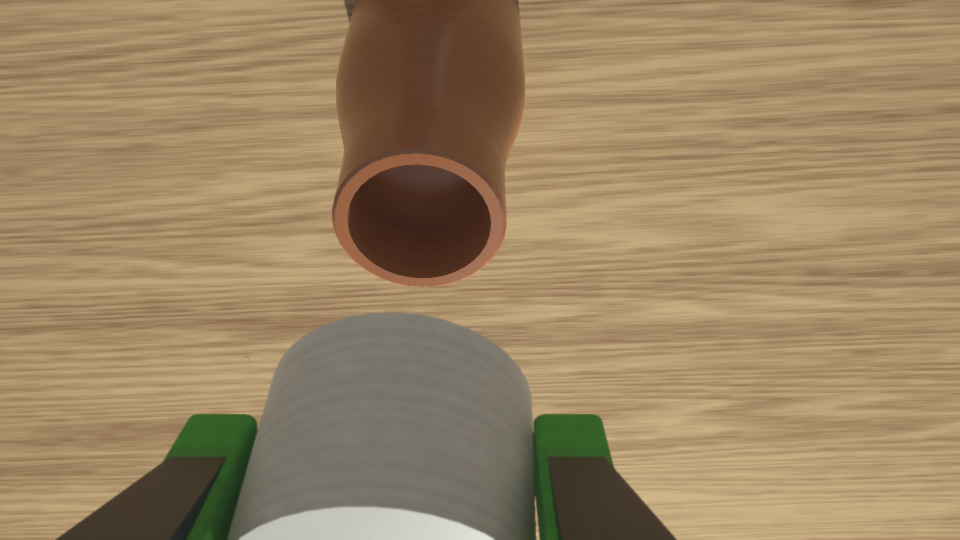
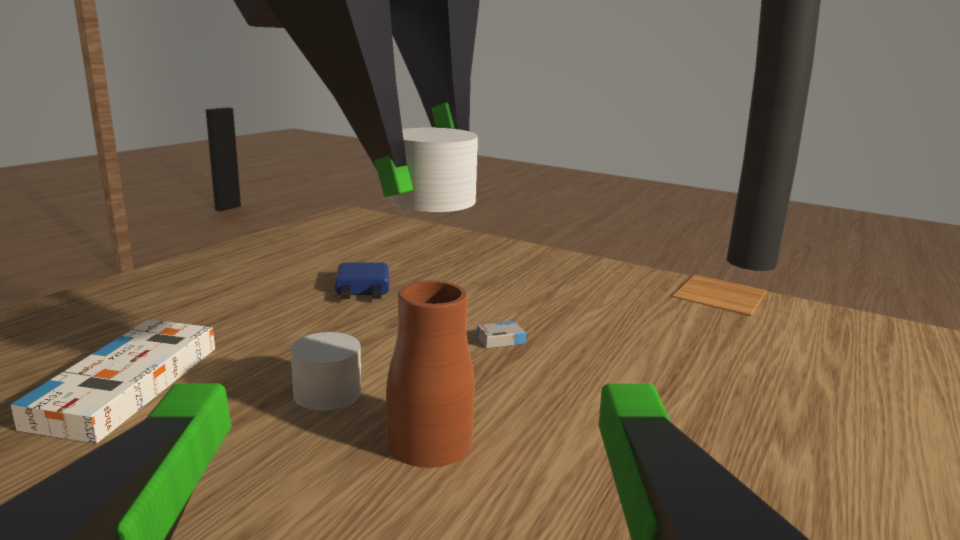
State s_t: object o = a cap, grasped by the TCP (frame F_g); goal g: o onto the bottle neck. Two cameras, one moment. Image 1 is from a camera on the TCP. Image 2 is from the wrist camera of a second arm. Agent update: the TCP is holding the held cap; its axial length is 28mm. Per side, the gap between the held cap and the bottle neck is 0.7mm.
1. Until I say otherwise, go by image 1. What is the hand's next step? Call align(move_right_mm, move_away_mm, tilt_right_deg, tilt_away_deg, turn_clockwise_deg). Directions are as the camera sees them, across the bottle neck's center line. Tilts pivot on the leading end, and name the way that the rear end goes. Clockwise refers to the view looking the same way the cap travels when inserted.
align(0.1, 1.0, 1, 0, 0)
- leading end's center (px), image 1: (402, 404)
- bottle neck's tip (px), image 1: (419, 224)
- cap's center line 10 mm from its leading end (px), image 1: (395, 465)
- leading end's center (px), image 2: (433, 200)
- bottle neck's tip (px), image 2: (433, 292)
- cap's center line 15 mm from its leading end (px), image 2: (433, 165)
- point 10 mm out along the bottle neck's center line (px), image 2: (433, 271)
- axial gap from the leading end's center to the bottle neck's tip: 41.3 mm
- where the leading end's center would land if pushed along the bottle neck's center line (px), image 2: (431, 292)
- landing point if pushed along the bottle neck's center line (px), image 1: (419, 220)
